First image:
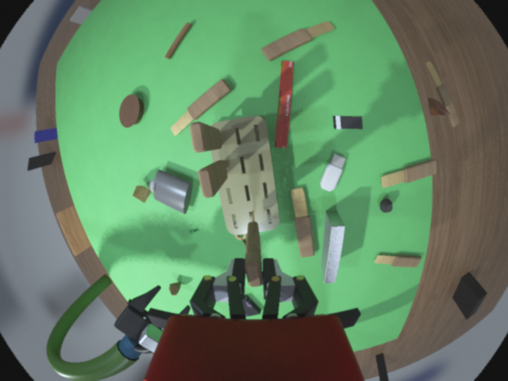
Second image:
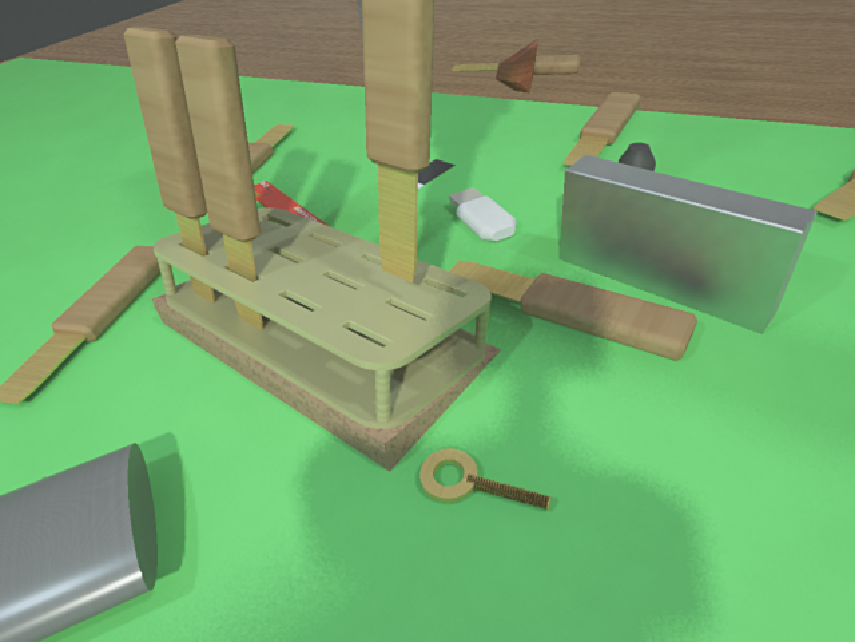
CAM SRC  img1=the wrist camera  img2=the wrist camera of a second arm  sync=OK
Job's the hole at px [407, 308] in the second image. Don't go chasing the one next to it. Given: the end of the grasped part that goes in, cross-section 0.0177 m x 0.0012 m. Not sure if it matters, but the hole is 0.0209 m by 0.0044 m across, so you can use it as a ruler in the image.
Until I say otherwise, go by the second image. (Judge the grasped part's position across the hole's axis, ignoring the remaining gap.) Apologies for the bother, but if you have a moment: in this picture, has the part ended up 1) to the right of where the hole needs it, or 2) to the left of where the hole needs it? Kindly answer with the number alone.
2

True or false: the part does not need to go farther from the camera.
True

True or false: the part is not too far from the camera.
False

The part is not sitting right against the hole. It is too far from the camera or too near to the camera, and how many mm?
Too far from the camera, by 8.7 mm.

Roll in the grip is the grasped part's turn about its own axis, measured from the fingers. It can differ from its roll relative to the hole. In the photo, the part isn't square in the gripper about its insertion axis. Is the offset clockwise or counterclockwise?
Counterclockwise

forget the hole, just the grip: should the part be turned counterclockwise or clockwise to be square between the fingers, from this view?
clockwise

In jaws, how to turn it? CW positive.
+8°
